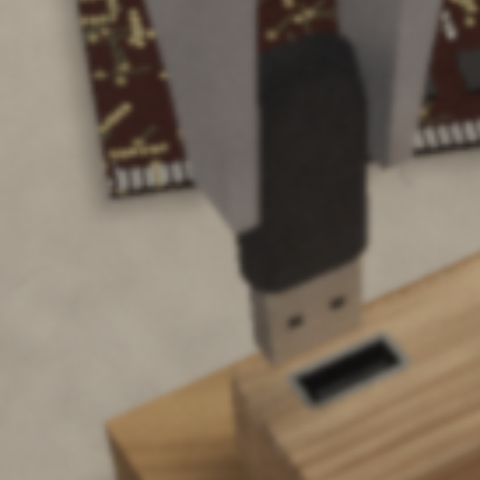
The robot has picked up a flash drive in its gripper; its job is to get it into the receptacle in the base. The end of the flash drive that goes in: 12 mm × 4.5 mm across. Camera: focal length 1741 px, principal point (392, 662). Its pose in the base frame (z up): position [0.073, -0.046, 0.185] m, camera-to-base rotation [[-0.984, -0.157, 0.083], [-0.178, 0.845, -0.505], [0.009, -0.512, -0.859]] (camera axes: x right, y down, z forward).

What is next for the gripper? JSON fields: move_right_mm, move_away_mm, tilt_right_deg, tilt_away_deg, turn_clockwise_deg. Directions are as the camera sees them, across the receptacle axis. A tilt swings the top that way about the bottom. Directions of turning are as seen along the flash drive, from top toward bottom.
{"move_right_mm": 4.5, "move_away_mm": 1.5, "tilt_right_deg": 0, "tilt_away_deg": -1, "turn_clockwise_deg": 0}

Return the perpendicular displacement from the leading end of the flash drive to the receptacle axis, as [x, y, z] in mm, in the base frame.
[-4.0, -2.4, 0.0]

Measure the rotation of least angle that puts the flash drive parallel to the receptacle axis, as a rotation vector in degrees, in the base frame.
[-1, -1, 0]

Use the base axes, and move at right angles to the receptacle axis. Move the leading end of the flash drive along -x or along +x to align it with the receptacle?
-x

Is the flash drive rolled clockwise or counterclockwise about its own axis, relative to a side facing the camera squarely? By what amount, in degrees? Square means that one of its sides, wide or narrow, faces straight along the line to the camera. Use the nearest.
27° counterclockwise

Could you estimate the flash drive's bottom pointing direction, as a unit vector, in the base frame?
[-0.01, 0.01, -1.00]
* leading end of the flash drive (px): (308, 334)
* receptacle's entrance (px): (348, 370)
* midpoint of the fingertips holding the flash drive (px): (303, 178)
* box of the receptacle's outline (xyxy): [293, 336, 404, 405]
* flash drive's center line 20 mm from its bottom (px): (301, 202)
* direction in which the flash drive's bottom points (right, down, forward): [0.00, 0.52, 0.85]
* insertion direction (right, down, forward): [-0.01, 0.51, 0.86]
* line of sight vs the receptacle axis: 40°
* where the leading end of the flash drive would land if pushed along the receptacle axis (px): (311, 381)
